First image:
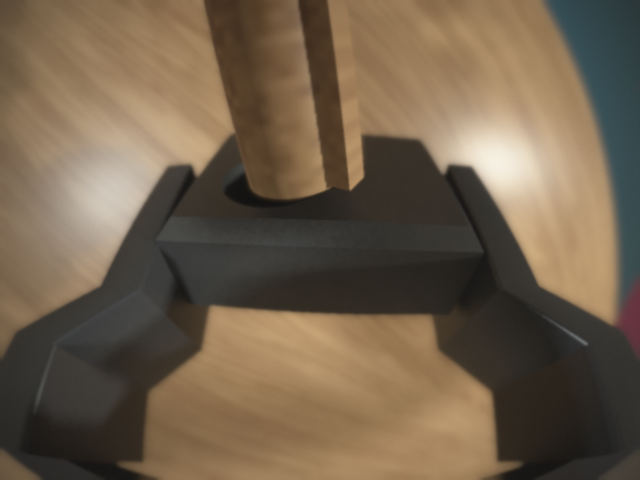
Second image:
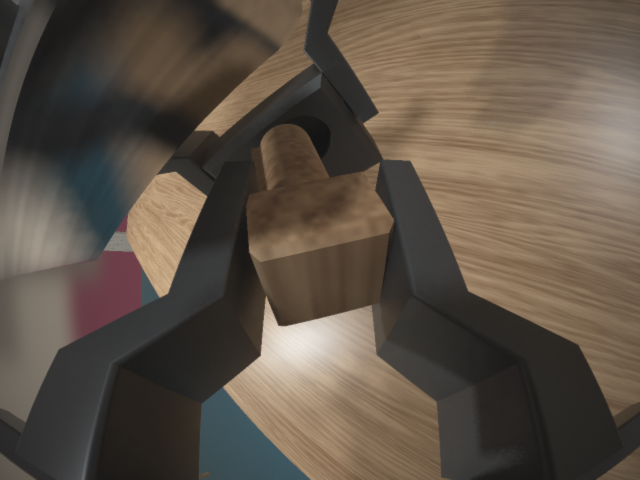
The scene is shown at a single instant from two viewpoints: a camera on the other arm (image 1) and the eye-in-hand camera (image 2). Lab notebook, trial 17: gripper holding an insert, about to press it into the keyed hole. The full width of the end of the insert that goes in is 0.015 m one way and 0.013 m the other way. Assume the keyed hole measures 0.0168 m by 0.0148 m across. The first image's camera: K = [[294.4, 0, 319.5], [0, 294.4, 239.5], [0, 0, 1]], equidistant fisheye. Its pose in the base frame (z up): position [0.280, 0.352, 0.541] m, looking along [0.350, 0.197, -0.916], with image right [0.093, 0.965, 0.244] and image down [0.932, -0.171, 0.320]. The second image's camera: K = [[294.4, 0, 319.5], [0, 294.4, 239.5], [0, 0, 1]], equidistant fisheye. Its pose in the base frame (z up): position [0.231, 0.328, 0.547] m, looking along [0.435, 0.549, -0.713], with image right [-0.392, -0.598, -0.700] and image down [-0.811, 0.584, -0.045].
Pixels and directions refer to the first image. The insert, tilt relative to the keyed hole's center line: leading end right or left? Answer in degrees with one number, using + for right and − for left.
+8
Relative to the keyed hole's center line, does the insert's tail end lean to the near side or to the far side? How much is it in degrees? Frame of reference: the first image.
far side, 4°
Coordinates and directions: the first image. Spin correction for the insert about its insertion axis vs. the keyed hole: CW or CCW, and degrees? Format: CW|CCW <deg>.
CCW 31
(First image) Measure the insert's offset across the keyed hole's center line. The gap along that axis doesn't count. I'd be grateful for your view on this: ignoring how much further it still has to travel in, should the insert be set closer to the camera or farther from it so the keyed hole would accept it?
farther
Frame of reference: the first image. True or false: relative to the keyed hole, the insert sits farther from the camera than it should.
False
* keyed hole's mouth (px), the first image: (272, 177)
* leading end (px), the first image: (298, 172)
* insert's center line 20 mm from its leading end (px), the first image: (268, 14)
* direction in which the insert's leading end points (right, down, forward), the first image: [0.13, 0.76, 0.64]
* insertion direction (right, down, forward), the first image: [-0.01, 0.74, 0.67]
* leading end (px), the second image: (285, 147)
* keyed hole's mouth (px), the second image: (303, 141)
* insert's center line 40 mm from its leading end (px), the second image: (323, 265)
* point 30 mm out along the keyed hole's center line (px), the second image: (312, 220)
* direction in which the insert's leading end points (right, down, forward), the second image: [-0.23, -0.68, 0.70]
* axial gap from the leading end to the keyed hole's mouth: 2.3 mm
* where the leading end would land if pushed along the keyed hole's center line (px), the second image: (285, 143)
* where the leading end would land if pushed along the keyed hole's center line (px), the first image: (298, 187)
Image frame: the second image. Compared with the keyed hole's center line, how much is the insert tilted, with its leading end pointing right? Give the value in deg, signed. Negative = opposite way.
-8
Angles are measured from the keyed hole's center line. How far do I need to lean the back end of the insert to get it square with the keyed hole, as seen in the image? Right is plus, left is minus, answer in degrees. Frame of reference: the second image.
-8°
